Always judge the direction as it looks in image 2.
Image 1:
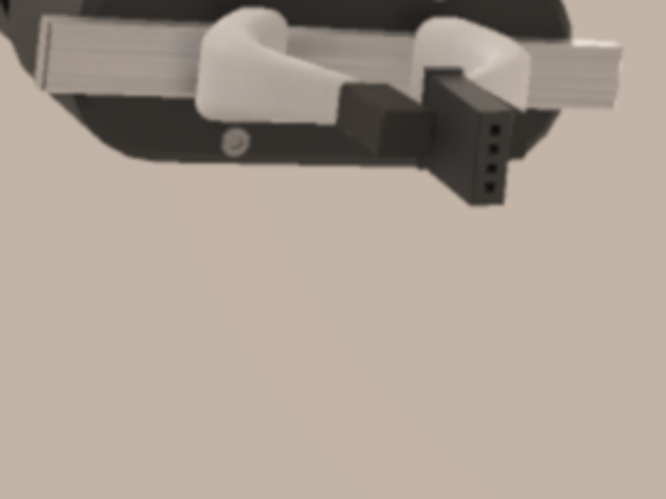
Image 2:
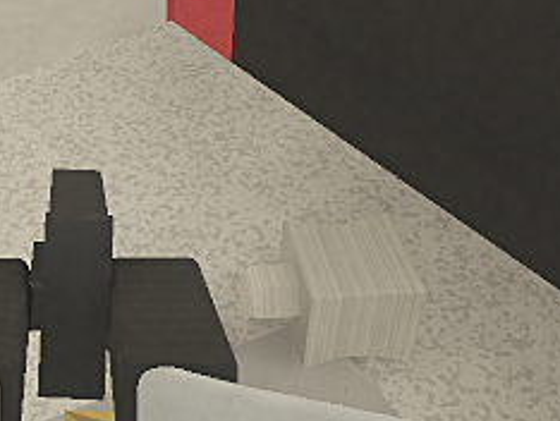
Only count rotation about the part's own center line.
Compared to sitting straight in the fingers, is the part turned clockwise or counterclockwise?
Clockwise
